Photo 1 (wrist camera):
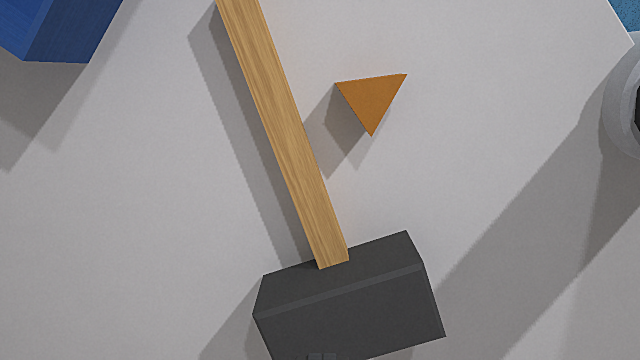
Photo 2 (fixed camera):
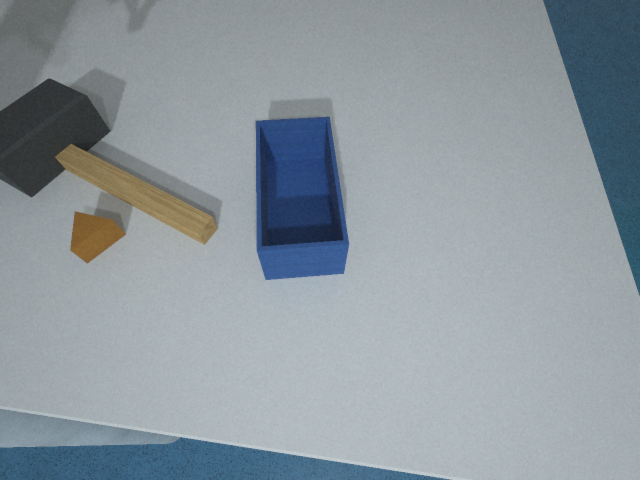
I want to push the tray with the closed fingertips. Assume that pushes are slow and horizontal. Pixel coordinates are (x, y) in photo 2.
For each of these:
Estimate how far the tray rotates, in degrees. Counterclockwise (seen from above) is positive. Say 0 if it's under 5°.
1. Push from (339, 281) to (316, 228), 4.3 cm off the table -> 0
